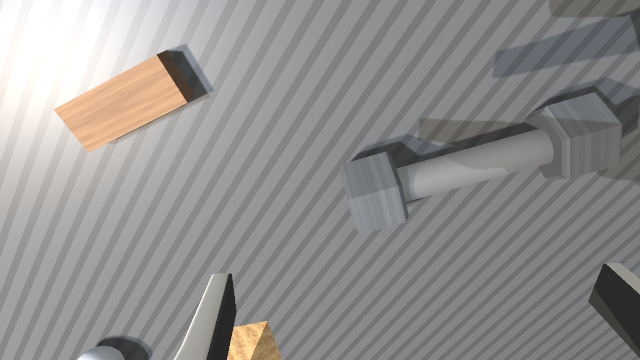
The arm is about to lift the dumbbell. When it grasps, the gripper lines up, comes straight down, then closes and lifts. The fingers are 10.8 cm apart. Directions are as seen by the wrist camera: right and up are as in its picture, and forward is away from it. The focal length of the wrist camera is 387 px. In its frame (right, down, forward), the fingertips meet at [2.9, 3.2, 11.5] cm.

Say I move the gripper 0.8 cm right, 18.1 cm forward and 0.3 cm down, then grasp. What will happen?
It slips out as the fingers close.

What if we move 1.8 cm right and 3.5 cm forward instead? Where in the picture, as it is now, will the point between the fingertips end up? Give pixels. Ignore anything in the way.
[441, 262]

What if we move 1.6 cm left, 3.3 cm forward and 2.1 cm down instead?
[353, 319]

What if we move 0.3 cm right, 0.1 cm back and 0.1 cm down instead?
[427, 293]

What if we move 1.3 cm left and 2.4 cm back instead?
[387, 316]

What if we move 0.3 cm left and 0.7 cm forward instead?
[401, 281]

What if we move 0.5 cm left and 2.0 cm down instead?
[402, 354]

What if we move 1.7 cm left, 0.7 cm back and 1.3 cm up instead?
[361, 247]

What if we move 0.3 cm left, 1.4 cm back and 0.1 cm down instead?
[419, 308]
